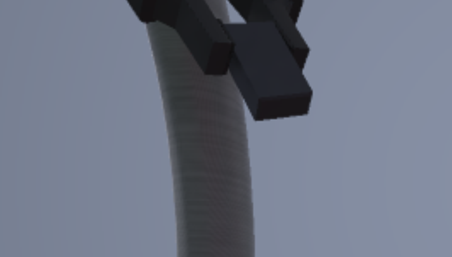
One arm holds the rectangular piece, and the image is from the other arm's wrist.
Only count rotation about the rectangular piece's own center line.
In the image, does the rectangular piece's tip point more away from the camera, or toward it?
Toward
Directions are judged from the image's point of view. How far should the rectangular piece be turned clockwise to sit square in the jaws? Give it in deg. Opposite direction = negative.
+10
